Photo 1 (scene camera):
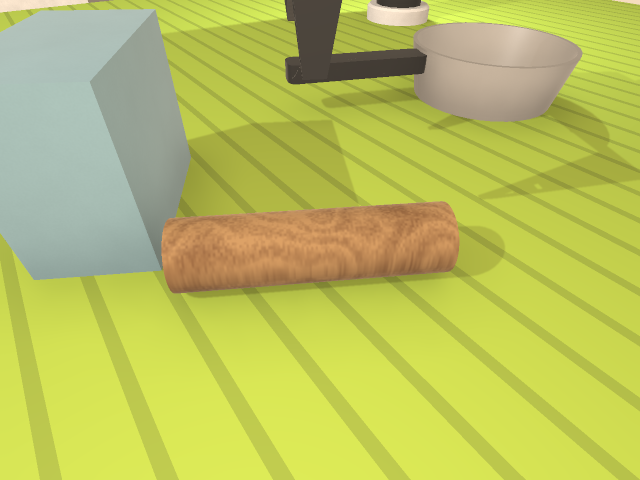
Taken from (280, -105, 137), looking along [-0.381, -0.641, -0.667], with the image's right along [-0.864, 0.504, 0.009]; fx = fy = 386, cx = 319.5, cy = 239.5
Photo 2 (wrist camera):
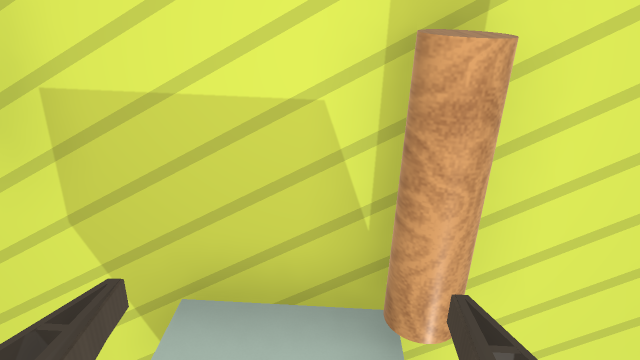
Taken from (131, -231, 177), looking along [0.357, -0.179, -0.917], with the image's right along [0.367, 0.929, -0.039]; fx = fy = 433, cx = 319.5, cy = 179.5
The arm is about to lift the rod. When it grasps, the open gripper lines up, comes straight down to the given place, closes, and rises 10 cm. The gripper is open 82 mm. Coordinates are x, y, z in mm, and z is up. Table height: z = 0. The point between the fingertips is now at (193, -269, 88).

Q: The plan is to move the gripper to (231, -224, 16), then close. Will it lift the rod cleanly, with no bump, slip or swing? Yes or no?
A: Yes
